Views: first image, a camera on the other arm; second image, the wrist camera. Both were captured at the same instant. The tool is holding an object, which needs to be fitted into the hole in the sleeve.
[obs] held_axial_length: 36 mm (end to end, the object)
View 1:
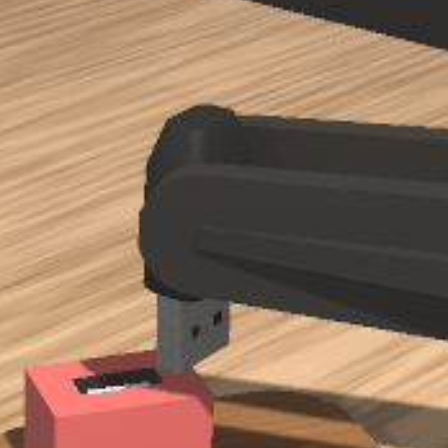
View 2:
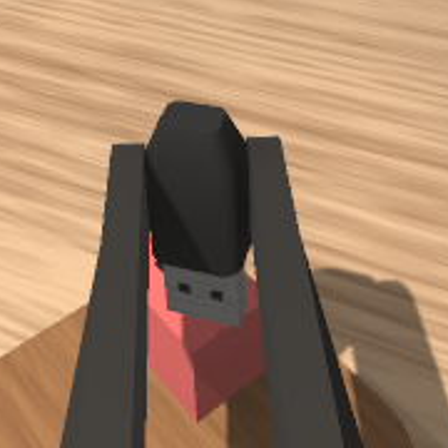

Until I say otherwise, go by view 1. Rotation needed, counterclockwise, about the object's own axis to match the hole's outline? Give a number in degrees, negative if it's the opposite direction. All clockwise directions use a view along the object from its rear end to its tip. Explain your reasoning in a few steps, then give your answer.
Across its tip, its midline runs from (180, 351) to (205, 360)
Matched to the hole, that would run from (187, 349) to (198, 362)
So it's rolled about 33° counterclockwise
Final answer: -33
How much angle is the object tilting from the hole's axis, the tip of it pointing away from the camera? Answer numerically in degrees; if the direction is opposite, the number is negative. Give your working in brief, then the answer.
If it were straight, the object would be seen about 63° from end-on
It's seen about 63° from end-on
Its rear end leans 63 - 63 = 0°
Final answer: 0
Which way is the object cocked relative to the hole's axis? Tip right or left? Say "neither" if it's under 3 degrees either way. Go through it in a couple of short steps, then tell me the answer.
Tip at (192, 355)
30 mm back along its center line: (198, 158)
If it were straight, that would be at (204, 158)
The difference has a component of 5.1 px left
At about 7.48 px/mm, that's 5.1 / 7.48 = 0.7 mm
Its rear end leans asin(0.7 / 30) = 1° that way, so its tip points right
Final answer: neither
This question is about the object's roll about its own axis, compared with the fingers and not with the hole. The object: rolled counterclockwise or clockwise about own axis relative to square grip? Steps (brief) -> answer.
Across its tip, its midline runs from (180, 351) to (205, 360)
Square in the fingers, that would run from (177, 353) to (208, 357)
So it's rolled about 20° clockwise
Final answer: Clockwise
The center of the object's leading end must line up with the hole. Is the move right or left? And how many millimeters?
Left, 10.7 mm
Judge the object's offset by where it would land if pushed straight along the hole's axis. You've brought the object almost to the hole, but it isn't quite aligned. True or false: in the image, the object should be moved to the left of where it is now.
True
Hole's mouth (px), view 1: (117, 380)
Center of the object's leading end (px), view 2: (207, 308)
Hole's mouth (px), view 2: (187, 278)
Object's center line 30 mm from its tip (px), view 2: (195, 150)
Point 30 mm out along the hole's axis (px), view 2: (178, 132)
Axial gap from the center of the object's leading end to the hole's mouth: 4.3 mm
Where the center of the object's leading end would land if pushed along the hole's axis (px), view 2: (208, 328)
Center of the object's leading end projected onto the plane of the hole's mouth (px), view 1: (191, 382)
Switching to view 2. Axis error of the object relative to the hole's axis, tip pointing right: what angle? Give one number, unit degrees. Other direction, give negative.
1
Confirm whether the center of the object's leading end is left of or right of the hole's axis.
Right
